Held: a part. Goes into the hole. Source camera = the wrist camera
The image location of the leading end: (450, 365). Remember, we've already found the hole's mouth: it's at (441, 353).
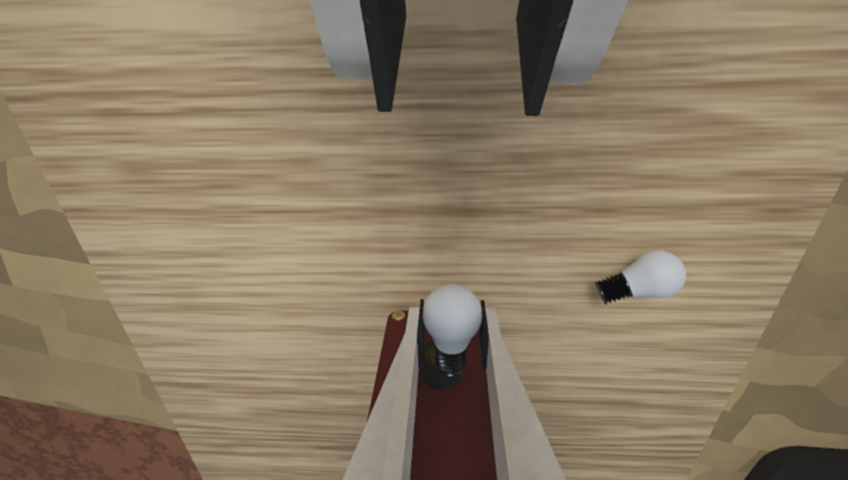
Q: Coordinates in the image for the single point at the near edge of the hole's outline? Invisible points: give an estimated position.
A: (441, 365)
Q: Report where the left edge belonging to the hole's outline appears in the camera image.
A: (425, 353)
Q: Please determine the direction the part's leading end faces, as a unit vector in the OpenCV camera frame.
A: [0.01, 0.87, 0.49]
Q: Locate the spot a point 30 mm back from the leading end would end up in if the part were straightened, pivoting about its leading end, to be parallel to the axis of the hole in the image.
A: (451, 303)
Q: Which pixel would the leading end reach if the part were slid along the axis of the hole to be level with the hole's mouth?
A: (450, 367)
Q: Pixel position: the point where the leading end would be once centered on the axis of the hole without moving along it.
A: (441, 351)
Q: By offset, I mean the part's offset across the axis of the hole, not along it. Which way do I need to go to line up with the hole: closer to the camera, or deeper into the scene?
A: Deeper into the scene.
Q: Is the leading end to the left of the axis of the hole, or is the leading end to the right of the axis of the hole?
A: right
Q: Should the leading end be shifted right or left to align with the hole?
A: left
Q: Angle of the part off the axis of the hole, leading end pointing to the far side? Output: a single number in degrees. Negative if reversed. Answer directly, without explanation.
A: 0
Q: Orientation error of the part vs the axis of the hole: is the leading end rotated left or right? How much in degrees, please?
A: left, 1 degree
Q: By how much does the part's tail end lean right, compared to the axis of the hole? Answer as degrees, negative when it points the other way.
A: 1
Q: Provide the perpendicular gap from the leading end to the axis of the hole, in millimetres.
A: 8.0 mm
